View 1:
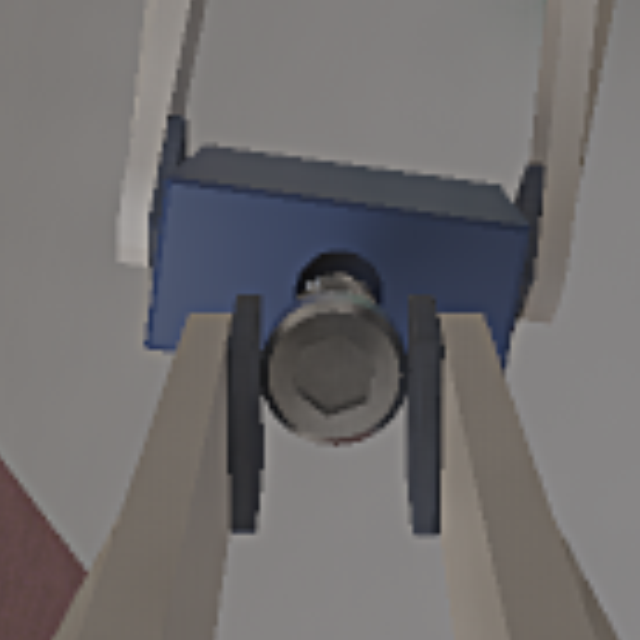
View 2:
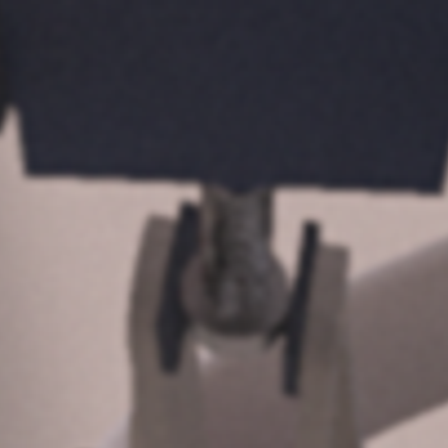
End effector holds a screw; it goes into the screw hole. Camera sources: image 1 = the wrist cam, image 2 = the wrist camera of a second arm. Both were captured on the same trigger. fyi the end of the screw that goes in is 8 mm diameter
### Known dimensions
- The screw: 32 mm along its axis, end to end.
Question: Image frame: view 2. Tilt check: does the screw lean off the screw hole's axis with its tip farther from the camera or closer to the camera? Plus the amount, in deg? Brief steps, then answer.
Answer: Tip at x=238, y=163
30 mm back along its center line: x=235, y=305
If it were straight, that would be at x=232, y=305
The difference has a component of 0.4 px closer to the camera
At about 7.97 px/mm, that's 0.4 / 7.97 = 0.1 mm
Its rear end leans asin(0.1 / 30) = 0° that way
Final answer: 0°
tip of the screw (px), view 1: x=336, y=311
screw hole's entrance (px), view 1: x=338, y=293
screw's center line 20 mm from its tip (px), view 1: x=335, y=348
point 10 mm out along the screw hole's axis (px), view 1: x=337, y=309
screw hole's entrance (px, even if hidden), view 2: x=240, y=101
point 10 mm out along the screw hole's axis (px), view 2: x=238, y=158
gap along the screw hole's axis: 10.9 mm
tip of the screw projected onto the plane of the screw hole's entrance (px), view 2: x=240, y=101
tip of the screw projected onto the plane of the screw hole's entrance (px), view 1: x=338, y=293
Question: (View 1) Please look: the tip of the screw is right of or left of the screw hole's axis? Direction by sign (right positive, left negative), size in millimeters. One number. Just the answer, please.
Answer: 0.0
